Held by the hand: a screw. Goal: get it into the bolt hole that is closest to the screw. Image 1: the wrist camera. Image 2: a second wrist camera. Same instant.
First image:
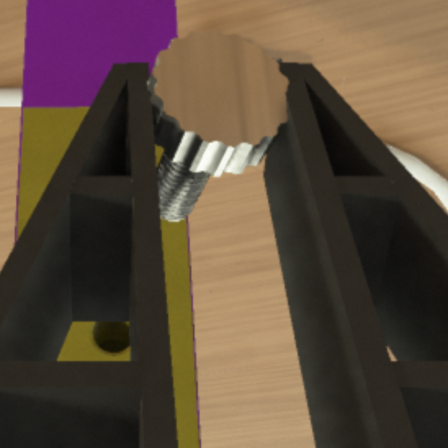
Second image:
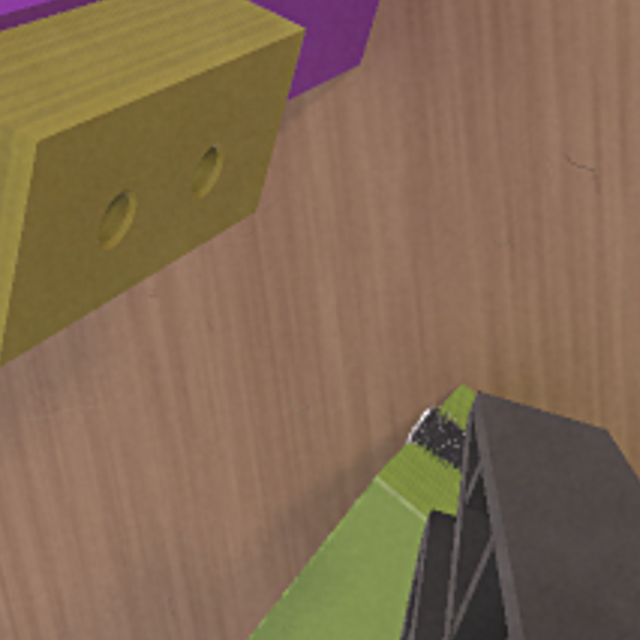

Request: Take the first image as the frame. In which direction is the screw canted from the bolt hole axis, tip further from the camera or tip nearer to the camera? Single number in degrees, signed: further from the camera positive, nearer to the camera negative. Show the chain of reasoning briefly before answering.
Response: Tip at [169, 199]
20 mm back along its center line: [214, 103]
If it were straight, that would be at [181, 107]
The difference has a component of 8.4 px further from the camera
At about 8.23 px/mm, that's 8.4 / 8.23 = 1.0 mm
Its rear end leans asin(1.0 / 20) = 3° that way, so its tip points nearer to the camera
=> -3
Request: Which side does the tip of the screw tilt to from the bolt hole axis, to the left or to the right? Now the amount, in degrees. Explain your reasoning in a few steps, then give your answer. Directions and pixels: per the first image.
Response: Tip at [169, 199]
20 mm back along its center line: [214, 103]
If it were straight, that would be at [181, 107]
The difference has a component of 33.4 px to the right
At about 9.83 px/mm, that's 33.4 / 9.83 = 3.4 mm
Its rear end leans asin(3.4 / 20) = 10° that way, so its tip points to the left
=> 10° left
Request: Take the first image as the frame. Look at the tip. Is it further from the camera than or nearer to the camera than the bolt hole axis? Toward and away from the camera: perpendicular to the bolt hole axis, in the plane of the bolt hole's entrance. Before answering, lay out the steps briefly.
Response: The first image: tip at [169, 199], bolt hole at [113, 330]
The second image: tip at [419, 421], bolt hole at [117, 219]
Let g be the gap along the axis, d the offset away from the first image's camera, and s the offset to the right in the first image
s ≈ 6.1 mm
In the first image it looks 15.2 mm out along the axis: 0.35 g + 0.94 d - 0.05 s = 15.2
In the second image it looks 39.3 mm out along the axis: 0.92 g + 0.36 d + 0.17 s = 39.3
Solving: g = 41.1 mm, d = 1.2 mm
=> further
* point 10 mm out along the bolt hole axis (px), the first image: [114, 305]
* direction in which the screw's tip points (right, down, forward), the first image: [-0.17, 0.59, 0.79]
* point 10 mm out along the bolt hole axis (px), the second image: [192, 257]
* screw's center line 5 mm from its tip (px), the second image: [455, 446]
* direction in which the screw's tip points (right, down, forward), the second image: [-0.83, -0.56, -0.02]
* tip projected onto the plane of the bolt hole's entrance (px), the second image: [110, 264]
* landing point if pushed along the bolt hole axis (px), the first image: [154, 327]
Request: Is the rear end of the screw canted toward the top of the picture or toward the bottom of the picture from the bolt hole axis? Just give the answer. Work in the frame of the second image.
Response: down
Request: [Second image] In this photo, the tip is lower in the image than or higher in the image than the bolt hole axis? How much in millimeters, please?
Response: 5.0 mm lower
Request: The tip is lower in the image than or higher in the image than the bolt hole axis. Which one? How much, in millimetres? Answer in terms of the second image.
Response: 5.0 mm lower
